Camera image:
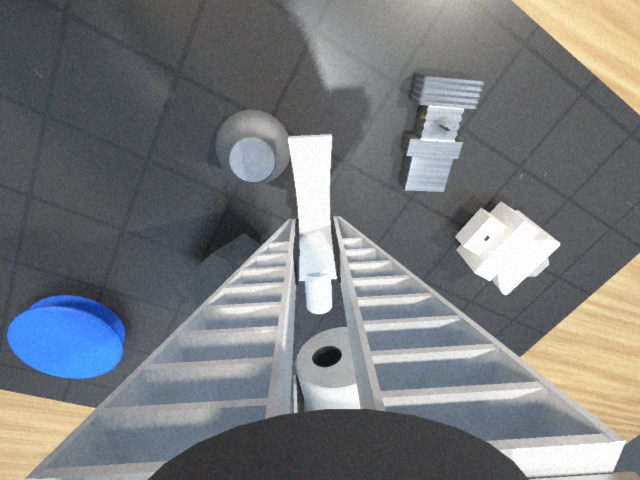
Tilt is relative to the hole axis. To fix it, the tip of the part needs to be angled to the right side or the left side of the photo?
It needs to be angled to the right side.
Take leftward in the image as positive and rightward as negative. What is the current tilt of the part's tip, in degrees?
8°
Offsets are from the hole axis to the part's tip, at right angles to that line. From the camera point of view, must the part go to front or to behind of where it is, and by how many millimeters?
To front, 3.1 mm
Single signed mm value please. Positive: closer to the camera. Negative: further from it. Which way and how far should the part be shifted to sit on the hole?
3.1
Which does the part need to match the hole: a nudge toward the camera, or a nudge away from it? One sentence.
It needs a nudge toward the camera.
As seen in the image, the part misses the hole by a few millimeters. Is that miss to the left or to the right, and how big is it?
To the right, 1.6 mm
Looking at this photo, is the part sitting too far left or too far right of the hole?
It's sitting too far right.
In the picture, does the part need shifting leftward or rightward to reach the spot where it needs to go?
It needs shifting leftward.
